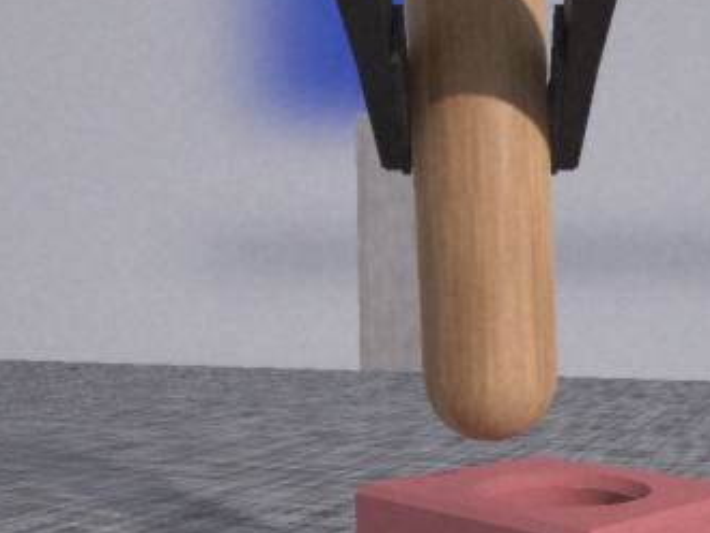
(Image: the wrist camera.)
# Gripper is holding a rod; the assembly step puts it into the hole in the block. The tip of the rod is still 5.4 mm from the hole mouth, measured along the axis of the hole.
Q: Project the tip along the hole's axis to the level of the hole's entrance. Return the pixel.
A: [492, 484]

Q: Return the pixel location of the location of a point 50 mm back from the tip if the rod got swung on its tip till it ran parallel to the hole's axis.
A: [492, 10]

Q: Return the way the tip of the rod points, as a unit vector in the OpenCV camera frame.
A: [0.04, 0.99, 0.11]

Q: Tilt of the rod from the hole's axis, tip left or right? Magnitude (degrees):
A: Right, 2.3°

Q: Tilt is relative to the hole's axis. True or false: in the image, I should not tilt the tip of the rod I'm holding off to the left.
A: False

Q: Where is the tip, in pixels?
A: [492, 440]

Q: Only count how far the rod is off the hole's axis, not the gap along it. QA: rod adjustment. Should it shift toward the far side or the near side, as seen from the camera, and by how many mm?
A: Near side, 2 mm

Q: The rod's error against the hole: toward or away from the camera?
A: Away

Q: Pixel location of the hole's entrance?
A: [561, 487]
